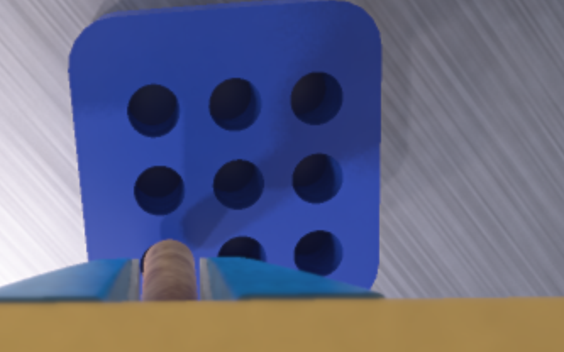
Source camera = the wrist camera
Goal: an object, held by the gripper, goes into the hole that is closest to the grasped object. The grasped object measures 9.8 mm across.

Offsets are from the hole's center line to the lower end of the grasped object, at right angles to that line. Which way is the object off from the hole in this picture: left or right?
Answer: right

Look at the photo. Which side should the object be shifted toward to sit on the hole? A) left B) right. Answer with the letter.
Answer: A

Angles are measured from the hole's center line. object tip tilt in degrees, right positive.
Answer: 2

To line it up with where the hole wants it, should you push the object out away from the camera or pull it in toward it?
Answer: Push out

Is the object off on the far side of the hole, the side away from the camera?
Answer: No
